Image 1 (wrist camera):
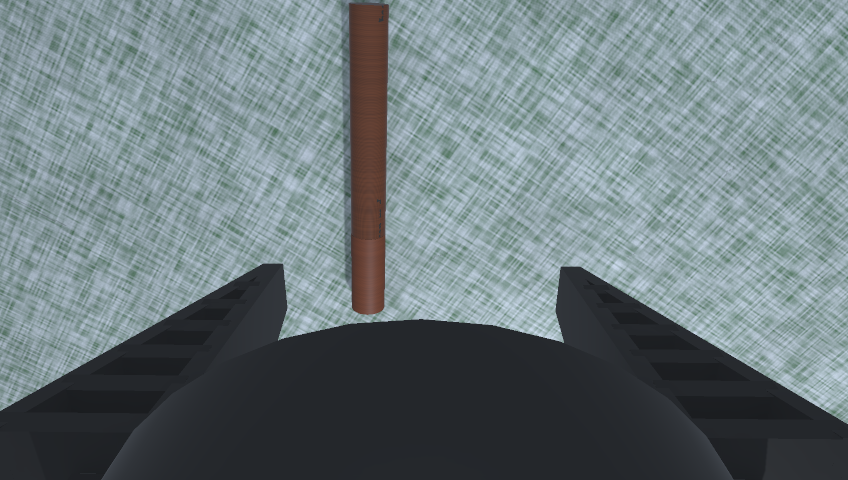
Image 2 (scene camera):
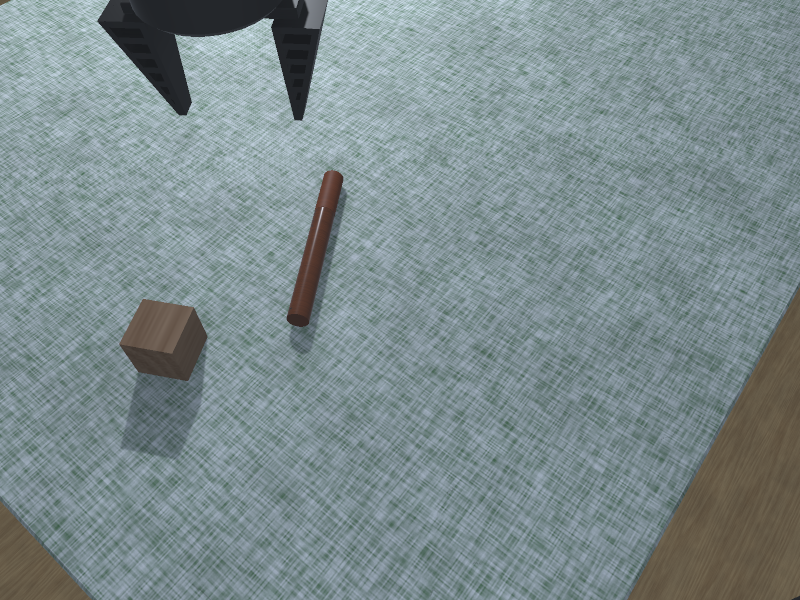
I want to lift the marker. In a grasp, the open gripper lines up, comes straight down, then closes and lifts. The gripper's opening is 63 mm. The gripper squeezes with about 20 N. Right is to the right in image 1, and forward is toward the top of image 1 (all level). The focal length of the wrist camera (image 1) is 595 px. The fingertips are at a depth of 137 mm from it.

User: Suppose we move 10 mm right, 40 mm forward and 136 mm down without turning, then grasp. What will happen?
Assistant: A finger hits the marker on the way in.
